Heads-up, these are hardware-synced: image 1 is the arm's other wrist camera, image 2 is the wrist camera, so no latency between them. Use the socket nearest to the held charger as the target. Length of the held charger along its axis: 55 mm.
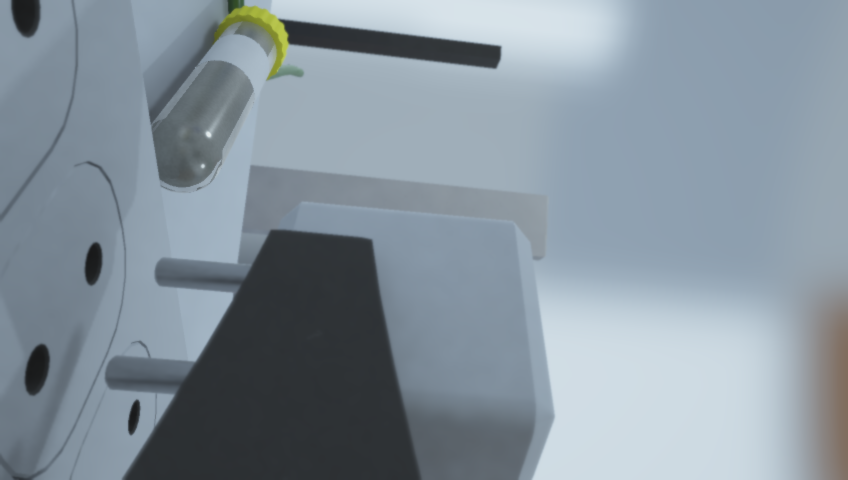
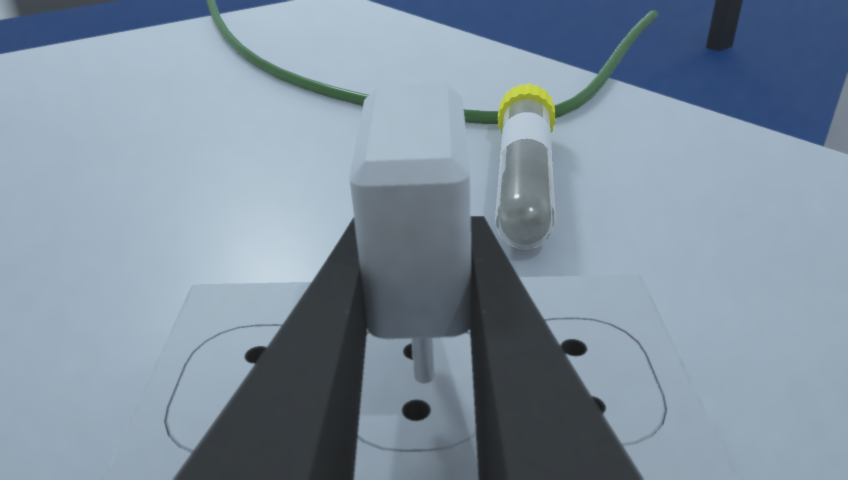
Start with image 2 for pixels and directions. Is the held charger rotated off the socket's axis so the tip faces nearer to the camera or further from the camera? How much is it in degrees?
2° further
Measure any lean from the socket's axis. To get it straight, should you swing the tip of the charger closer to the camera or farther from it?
closer
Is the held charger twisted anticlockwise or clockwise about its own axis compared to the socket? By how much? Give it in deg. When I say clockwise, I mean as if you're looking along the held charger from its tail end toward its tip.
1° clockwise
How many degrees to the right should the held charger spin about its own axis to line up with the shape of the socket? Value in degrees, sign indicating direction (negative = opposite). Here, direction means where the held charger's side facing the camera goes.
1
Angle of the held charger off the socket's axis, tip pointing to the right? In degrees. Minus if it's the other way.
2
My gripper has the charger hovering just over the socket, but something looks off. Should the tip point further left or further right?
Further left.
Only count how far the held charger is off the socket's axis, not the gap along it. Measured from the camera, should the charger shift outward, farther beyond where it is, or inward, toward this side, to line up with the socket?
Inward
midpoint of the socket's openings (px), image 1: (68, 312)
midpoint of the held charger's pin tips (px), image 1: (136, 317)
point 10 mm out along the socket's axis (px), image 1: (145, 318)
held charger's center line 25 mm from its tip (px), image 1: (318, 333)
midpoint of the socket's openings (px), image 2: (416, 379)
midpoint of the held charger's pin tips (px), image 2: (424, 346)
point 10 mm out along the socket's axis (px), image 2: (415, 345)
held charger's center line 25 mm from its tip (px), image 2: (419, 255)
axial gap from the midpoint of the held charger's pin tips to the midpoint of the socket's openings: 8 mm
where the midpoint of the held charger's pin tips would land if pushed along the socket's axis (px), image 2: (425, 373)
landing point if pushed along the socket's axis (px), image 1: (76, 313)
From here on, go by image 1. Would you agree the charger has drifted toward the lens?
No
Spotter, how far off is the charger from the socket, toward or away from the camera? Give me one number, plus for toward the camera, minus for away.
-3 mm
